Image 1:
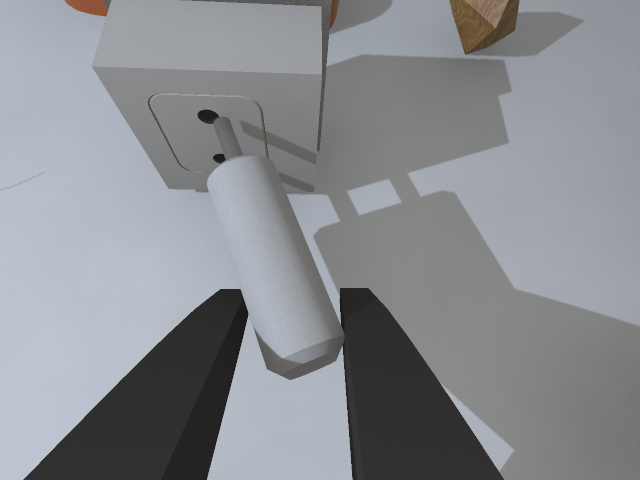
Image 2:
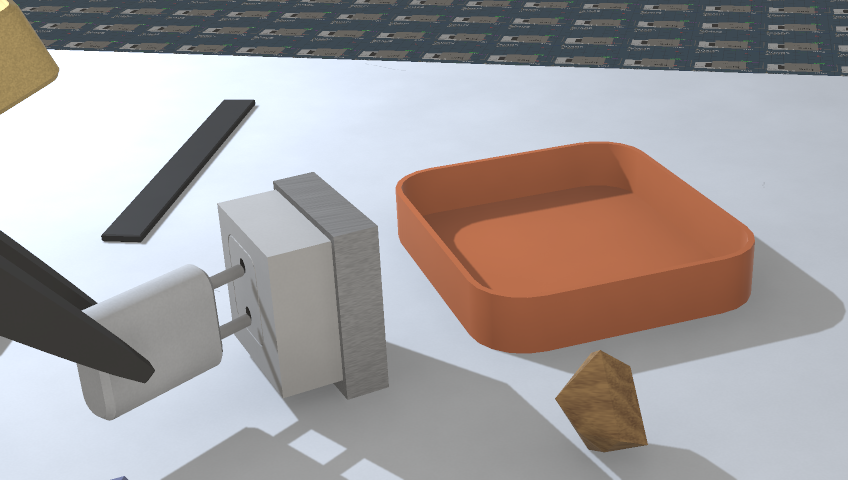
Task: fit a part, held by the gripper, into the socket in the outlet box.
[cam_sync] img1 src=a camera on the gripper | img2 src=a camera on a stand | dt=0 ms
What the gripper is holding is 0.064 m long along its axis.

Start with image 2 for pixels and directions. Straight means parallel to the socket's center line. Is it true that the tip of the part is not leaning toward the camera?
Yes

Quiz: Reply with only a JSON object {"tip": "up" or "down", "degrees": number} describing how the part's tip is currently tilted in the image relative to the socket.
{"tip": "up", "degrees": 9}

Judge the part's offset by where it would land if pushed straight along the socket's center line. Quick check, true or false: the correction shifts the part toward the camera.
False

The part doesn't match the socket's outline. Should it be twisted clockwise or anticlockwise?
clockwise

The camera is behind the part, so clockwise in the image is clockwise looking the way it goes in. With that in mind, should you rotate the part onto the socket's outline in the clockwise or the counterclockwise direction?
Rotate it in the clockwise direction.

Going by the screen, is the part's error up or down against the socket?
The error is down on the screen.

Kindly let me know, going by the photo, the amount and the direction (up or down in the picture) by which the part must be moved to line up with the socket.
Up, 1 mm
